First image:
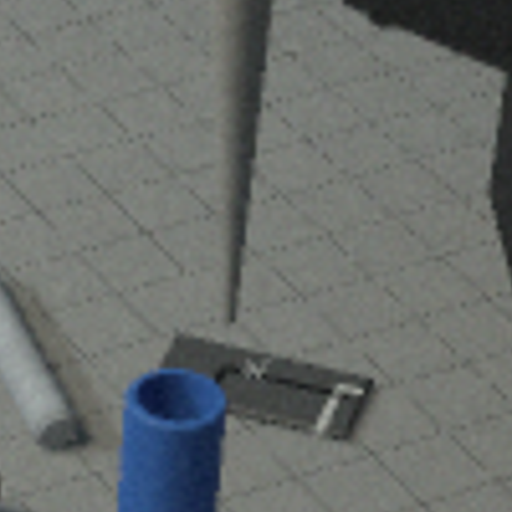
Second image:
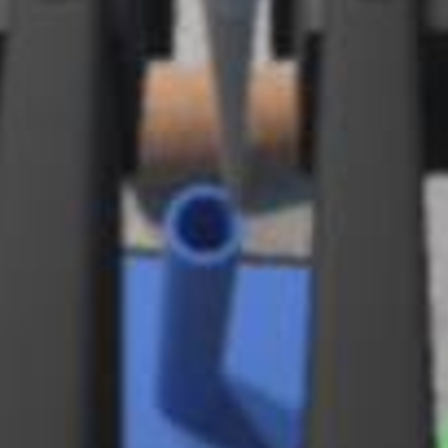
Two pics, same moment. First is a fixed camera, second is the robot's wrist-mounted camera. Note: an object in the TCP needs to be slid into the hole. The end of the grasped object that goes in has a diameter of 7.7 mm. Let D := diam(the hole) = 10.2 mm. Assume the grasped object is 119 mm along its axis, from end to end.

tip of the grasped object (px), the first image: [229, 321]
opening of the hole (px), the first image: [176, 396]
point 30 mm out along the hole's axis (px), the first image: [193, 196]
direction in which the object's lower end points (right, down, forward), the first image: [0.08, 0.79, 0.61]
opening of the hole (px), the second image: [205, 223]
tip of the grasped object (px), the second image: [233, 211]
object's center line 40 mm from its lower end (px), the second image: [230, 52]
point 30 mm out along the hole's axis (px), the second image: [217, 116]
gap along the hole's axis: 11.7 mm
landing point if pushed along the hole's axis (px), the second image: [228, 250]
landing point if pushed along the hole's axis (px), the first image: [222, 397]
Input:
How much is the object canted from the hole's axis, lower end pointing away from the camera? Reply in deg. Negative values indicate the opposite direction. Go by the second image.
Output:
0.7
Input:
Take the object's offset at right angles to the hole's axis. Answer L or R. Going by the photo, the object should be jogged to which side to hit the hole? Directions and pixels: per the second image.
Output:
L
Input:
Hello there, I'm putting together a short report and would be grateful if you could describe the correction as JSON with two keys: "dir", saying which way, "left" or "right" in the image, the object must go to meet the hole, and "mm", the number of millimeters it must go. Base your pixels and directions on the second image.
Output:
{"dir": "left", "mm": 4.2}
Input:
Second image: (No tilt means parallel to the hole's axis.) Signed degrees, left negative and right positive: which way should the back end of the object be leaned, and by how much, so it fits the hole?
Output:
+4.7°
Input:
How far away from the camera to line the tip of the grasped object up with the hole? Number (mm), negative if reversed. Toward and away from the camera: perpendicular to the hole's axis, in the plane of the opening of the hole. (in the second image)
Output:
3.9
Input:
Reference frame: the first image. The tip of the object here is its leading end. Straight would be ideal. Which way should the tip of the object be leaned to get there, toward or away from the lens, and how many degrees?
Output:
Toward the lens, 4.1°
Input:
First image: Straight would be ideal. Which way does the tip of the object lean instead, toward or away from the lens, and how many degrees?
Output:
Away from the lens, 4.1°
